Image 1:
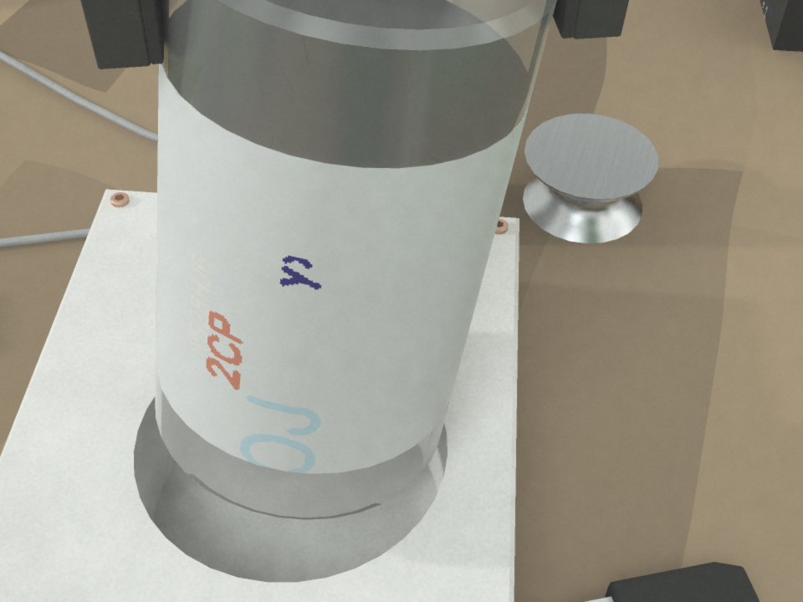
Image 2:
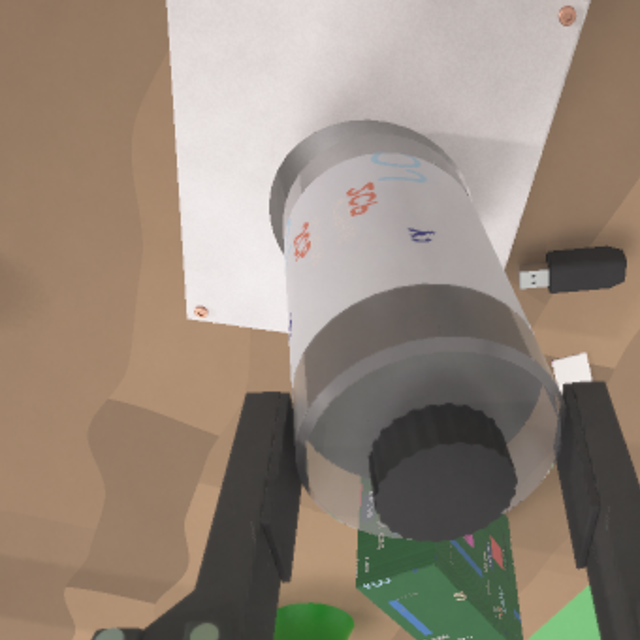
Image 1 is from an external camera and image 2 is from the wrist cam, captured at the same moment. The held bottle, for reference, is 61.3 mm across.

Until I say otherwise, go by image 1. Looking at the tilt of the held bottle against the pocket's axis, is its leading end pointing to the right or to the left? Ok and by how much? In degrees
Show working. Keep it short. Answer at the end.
Leading end at [300, 409]
50 mm back along its center line: [325, 228]
If it were straight, that would be at [288, 241]
The difference has a component of 38.5 px to the right
At about 5.43 px/mm, that's 38.5 / 5.43 = 7.1 mm
Its rear end leans asin(7.1 / 50) = 8° that way, so its leading end points to the left
Answer: 8° left

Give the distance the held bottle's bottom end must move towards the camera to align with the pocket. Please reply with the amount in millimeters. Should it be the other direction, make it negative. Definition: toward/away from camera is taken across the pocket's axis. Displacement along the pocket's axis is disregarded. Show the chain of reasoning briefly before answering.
Image 1: leading end at [300, 409], pocket at [291, 442]
Image 2: leading end at [379, 227], pocket at [373, 222]
Let g be the gap along the axis, d the offset away from image 1's camera, and s the offset to the right in image 1
s ≈ 2.4 mm
In image 1 it looks 6.9 mm out along the axis: 0.59 g + 0.81 d - 0.01 s = 6.9
In image 2 it looks 1.5 mm out along the axis: 0.51 g - 0.85 d - 0.1 s = 1.5
Solving: g = 8.0 mm, d = 2.7 mm
Answer: 2.7

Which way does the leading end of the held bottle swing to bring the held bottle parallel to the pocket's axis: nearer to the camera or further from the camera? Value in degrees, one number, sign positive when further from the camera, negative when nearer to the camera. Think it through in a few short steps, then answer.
Leading end at [300, 409]
50 mm back along its center line: [325, 228]
If it were straight, that would be at [288, 241]
The difference has a component of 12.5 px further from the camera
At about 3.73 px/mm, that's 12.5 / 3.73 = 3.4 mm
Its rear end leans asin(3.4 / 50) = 4° that way, so its leading end points nearer to the camera
Answer: 4
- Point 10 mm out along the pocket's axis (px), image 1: [289, 414]
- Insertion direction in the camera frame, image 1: [-0.02, 0.68, 0.73]
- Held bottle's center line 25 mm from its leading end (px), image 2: [389, 266]
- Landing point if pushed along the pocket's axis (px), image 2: [379, 214]
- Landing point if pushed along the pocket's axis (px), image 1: [301, 431]

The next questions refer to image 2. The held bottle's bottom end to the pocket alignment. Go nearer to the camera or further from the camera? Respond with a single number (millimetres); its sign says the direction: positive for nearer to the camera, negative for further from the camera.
-2.9

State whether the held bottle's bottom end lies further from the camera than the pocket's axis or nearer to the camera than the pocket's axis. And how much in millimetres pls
2.9 mm nearer
